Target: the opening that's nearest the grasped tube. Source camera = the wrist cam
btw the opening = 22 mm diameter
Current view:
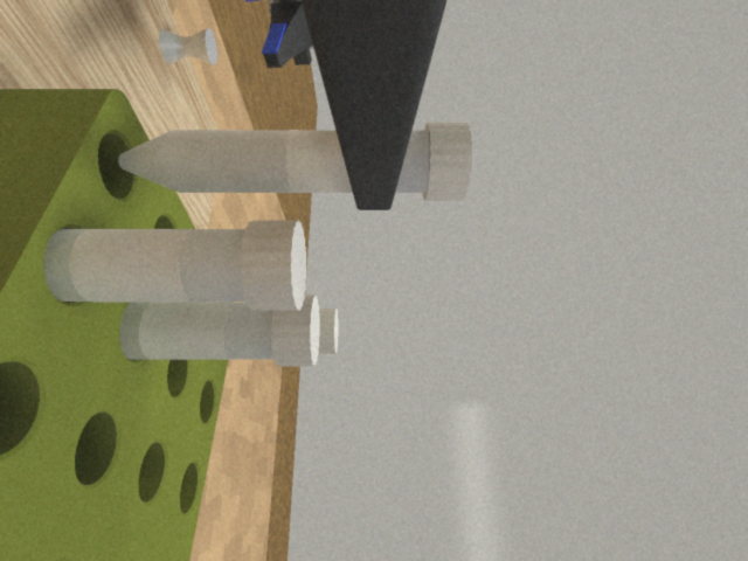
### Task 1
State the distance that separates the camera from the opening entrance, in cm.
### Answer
18.0 cm
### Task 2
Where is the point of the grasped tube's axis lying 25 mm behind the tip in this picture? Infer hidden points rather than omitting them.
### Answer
[194, 161]
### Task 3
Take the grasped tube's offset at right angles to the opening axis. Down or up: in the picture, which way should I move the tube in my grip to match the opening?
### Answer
down
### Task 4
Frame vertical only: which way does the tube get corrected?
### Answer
Toward the bottom
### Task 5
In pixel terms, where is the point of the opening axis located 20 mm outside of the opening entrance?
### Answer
[177, 166]
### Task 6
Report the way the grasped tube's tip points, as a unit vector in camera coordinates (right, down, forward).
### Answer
[-1.00, 0.00, 0.00]
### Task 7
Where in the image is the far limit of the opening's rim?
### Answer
[136, 166]
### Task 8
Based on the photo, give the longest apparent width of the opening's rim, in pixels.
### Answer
66
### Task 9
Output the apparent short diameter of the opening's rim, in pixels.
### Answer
35
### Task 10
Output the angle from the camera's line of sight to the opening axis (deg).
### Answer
61
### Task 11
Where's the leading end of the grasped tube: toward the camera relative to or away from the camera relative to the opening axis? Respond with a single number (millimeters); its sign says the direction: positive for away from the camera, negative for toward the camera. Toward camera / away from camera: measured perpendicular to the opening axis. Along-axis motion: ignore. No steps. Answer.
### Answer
2.2
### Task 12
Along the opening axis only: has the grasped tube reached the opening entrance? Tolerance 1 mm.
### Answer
Yes
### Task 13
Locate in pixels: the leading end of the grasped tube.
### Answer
[122, 161]
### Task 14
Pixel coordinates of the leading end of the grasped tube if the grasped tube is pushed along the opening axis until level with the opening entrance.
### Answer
[122, 161]
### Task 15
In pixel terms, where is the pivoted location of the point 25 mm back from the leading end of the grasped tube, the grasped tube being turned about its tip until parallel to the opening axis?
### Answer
[194, 161]
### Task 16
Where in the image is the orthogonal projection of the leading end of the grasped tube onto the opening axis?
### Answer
[120, 166]
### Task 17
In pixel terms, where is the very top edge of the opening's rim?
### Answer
[114, 133]
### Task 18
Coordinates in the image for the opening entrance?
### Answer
[119, 166]
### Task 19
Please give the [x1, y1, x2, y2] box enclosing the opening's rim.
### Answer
[99, 133, 136, 198]
